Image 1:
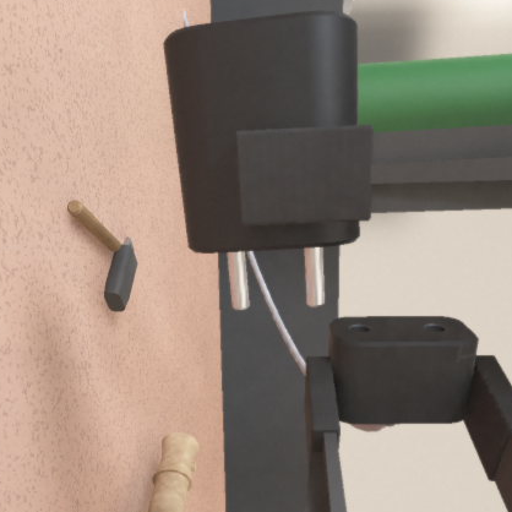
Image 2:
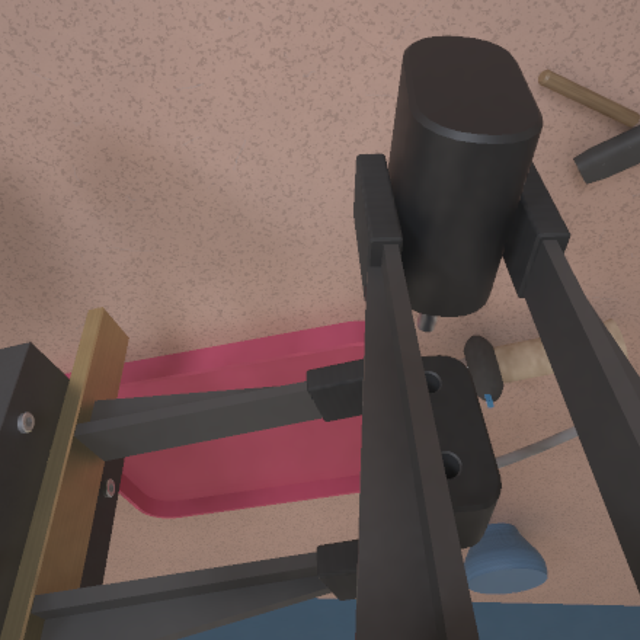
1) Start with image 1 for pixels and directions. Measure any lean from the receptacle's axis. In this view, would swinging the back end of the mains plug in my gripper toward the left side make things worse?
Yes
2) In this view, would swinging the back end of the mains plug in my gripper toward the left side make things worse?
Yes
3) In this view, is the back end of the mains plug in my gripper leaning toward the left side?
Yes
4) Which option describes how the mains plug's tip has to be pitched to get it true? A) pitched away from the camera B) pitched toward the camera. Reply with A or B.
A
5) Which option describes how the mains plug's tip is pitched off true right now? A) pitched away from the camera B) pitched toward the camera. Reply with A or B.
B
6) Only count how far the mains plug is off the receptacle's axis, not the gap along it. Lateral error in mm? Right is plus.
-30.1 mm
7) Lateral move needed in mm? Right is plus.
30.1 mm
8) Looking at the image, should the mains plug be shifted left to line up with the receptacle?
No
